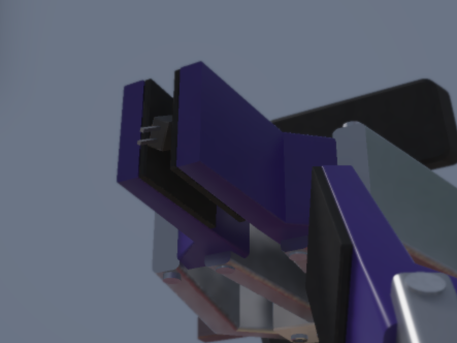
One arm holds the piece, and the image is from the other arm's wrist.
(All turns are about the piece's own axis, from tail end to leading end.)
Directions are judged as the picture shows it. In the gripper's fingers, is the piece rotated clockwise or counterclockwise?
Clockwise
